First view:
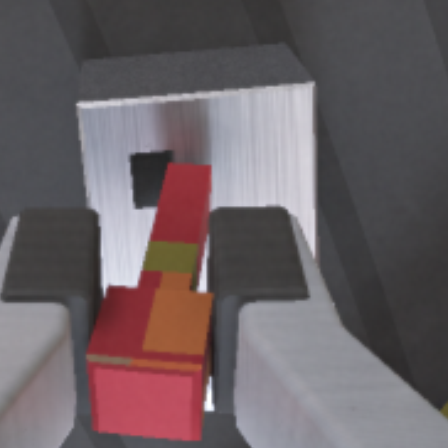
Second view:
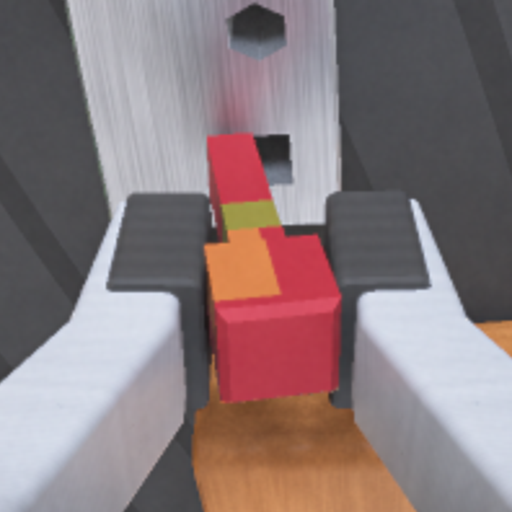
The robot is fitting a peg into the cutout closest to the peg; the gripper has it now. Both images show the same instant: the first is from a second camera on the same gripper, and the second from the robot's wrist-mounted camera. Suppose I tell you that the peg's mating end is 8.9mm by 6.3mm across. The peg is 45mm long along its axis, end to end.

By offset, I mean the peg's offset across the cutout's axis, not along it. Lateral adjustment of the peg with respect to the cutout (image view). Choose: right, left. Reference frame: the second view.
Right

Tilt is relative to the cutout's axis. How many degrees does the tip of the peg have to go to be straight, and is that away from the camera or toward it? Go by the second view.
11.2°, toward the camera

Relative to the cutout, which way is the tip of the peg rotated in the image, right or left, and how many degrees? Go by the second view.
Left, 9.8 degrees

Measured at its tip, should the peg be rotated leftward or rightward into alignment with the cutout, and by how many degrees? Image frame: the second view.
Rightward, 9.8°

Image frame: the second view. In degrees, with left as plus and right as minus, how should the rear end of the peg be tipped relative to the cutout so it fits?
+9.8°
